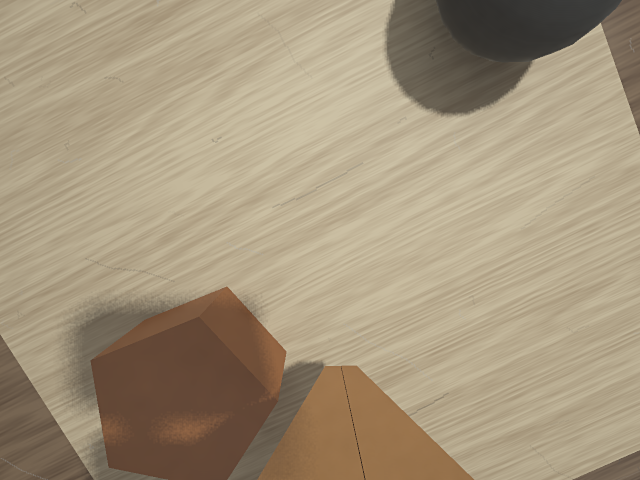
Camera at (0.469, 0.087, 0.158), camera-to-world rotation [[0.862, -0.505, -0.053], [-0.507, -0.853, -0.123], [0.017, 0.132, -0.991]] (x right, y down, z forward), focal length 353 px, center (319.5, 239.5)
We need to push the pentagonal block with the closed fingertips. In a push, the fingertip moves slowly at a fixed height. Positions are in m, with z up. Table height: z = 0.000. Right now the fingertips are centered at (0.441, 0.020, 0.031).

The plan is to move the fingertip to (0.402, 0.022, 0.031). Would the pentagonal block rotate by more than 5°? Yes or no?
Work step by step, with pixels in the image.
The push goes from (340, 381) to (249, 426).
In the image, it goes mostly left.
The center of mass is at (197, 379). Projected to the push's height, it's at (188, 395).
The push's line passes below the center of mass.
Pushing left, below the center of mass, turns it clockwise.
Answer: Yes

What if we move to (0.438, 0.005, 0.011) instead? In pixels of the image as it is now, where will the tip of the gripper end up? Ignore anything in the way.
(346, 387)

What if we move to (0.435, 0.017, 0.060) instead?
(334, 446)

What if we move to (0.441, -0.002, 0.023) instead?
(365, 413)

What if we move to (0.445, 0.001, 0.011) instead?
(365, 386)

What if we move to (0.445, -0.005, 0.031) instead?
(379, 428)
